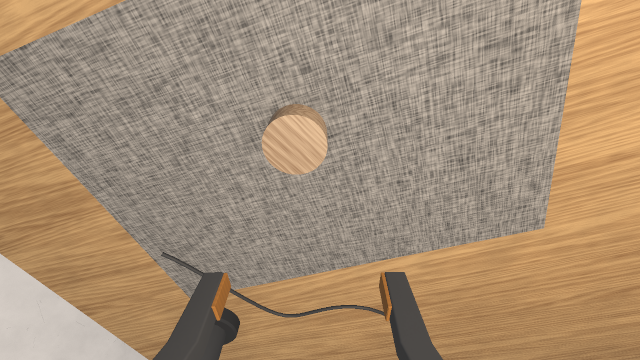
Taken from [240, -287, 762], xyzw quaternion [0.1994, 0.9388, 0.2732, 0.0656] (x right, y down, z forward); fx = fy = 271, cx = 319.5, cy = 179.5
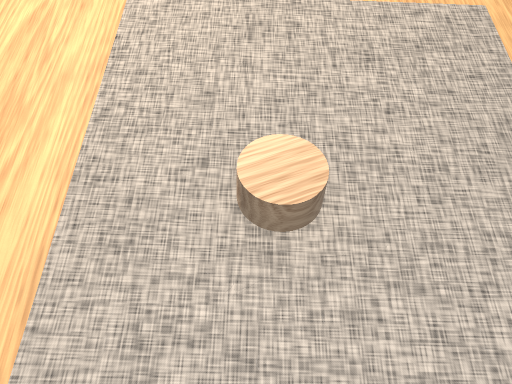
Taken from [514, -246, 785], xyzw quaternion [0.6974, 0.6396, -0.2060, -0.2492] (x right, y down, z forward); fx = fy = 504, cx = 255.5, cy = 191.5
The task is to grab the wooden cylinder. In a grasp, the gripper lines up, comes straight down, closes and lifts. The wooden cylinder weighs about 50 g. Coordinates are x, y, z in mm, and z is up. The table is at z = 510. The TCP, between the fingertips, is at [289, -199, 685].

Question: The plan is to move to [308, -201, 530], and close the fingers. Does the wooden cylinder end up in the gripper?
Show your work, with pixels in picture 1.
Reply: Open fingertips: [260, 142] and [331, 141]
Their height above the table: 20 mm
Way in: clear.
The fingers overlap it by 10 mm from their tips.
Width at the pads: 58 mm
Once gripped, the pads press on it head-on.
Weight: about 50 g
Center of mass: [296, 139], 0 mm horizontally from the middle of where it's gripped
The pads can hold that.
Answer: Yes

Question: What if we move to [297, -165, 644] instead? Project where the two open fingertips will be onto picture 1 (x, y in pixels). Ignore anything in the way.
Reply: [268, 258] and [372, 258]

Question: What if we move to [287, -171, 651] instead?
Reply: [275, 256] and [386, 256]
